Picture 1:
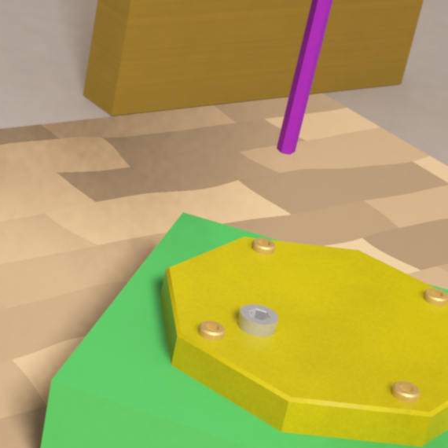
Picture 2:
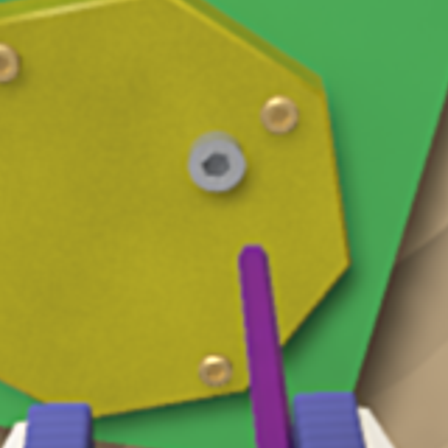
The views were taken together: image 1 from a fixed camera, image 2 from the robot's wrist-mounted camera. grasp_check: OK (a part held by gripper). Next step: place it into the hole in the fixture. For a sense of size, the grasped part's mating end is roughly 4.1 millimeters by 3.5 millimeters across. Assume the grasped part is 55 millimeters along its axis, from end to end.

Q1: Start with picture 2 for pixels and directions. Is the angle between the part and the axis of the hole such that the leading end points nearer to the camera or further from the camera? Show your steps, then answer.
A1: Leading end at [252, 255]
30 mm back along its center line: [266, 371]
If it were straight, that would be at [268, 381]
The difference has a component of 10.0 px nearer to the camera
At about 7.37 px/mm, that's 10.0 / 7.37 = 1.4 mm
Its back end leans asin(1.4 / 30) = 3° that way, so its leading end points further from the camera
Answer: Further
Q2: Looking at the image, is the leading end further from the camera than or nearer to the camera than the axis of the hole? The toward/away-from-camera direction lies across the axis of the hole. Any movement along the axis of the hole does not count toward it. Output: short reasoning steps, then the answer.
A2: Picture 2: leading end at [252, 255], hole at [216, 165]
Picture 1: leading end at [285, 151], hole at [259, 314]
Let g be the gap along the axis, d the offset away from picture 2's camera, and s the offset to the right in picture 2
s ≈ 3.8 mm
In picture 2 it looks 12.2 mm out along the axis: 0.42 g + 0.91 d - 0.02 s = 12.2
In picture 1 it looks 35.4 mm out along the axis: 0.88 g + 0.47 d - 0.08 s = 35.4
Solving: g = 44.3 mm, d = -6.9 mm
Answer: Nearer
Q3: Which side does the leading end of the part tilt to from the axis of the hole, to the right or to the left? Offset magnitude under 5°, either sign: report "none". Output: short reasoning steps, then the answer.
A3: Leading end at [252, 255]
30 mm back along its center line: [266, 371]
If it were straight, that would be at [268, 381]
The difference has a component of 1.1 px to the left
At about 8.83 px/mm, that's 1.1 / 8.83 = 0.1 mm
Its back end leans asin(0.1 / 30) = 0° that way
Answer: none
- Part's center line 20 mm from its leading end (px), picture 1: [306, 65]
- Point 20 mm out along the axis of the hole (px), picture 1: [276, 238]
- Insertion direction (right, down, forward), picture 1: [-0.13, 0.88, 0.45]
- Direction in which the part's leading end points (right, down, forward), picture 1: [-0.13, 0.86, 0.49]
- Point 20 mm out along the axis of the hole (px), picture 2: [221, 221]
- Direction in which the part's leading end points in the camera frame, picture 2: [-0.03, -0.47, 0.88]
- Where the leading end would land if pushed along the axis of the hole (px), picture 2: [235, 124]
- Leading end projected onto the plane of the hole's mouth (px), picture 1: [244, 326]
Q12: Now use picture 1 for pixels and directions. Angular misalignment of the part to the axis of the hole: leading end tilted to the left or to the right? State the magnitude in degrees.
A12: 1° left
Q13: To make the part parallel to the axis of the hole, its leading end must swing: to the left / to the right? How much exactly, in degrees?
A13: 1° right
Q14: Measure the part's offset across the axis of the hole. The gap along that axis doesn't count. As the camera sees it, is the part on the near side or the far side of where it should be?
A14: the near side
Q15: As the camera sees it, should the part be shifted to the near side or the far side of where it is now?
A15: the far side
